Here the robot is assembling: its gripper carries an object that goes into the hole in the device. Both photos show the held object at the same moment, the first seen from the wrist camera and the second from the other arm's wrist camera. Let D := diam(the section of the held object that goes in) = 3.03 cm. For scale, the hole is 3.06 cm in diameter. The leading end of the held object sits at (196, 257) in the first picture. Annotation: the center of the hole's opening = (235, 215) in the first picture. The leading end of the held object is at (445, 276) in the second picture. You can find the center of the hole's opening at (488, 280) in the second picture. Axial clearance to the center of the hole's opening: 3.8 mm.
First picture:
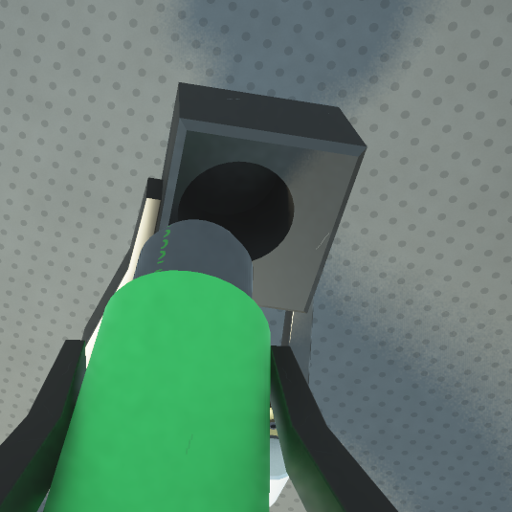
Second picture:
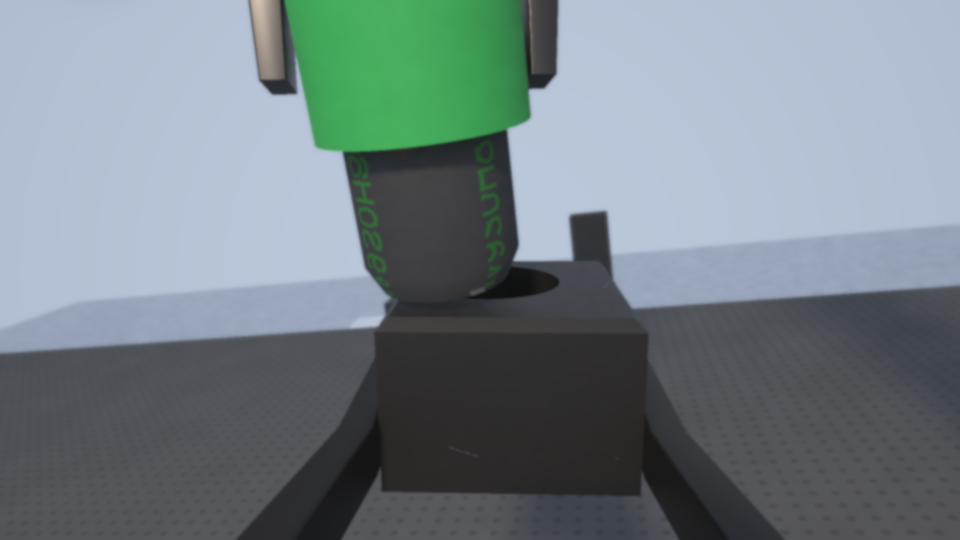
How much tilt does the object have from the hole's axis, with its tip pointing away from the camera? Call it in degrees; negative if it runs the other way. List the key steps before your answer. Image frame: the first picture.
Tip at (196, 257)
50 mm back along its center line: (173, 407)
If it were straight, that would be at (204, 389)
The difference has a component of 18.4 px further from the camera
At about 3.61 px/mm, that's 18.4 / 3.61 = 5.1 mm
Its tail end leans asin(5.1 / 50) = 6° that way, so its tip points nearer to the camera
Answer: -6
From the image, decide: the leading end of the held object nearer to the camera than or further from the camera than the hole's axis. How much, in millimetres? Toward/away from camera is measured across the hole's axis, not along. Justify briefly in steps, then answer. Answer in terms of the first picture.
The first picture: tip at (196, 257), hole at (235, 215)
The second picture: tip at (445, 276), hole at (488, 280)
Let g be the gap along the axis, d the offset away from the first picture's camera, and s the offset to the right in the first picture
s ≈ -11.5 mm
In the first picture it looks 9.3 mm out along the axis: 0.48 g + 0.88 d + 0.06 s = 9.3
In the second picture it looks 0.9 mm out along the axis: 0.97 g - 0.23 d + 0.06 s = 0.9
Solving: g = 3.8 mm, d = 9.3 mm
Answer: further, 9.3 mm
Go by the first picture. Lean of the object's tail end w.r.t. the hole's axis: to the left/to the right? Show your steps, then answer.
Tip at (196, 257)
50 mm back along its center line: (173, 407)
If it were straight, that would be at (204, 389)
The difference has a component of 34.3 px to the left
At about 4.91 px/mm, that's 34.3 / 4.91 = 7.0 mm
Its tail end leans asin(7.0 / 50) = 8° that way, so its tip points to the right
Answer: left
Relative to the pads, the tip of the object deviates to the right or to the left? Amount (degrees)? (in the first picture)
right, 6 degrees
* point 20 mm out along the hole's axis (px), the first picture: (242, 254)
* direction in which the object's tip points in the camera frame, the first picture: [0.17, -0.62, 0.77]
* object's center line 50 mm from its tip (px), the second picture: (405, 5)
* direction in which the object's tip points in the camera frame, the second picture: [0.12, 0.93, 0.35]
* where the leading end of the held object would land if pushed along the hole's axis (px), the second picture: (445, 295)
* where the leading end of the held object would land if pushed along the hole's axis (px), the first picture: (196, 250)
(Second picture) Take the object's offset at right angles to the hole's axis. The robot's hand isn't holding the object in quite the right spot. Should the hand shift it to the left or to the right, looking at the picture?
It should shift it to the right.
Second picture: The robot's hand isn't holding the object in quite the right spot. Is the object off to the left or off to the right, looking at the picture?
It's off to the left.
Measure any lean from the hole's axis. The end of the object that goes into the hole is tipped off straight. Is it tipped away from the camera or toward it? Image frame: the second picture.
away
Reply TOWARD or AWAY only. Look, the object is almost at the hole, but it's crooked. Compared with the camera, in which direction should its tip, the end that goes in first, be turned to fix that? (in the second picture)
TOWARD
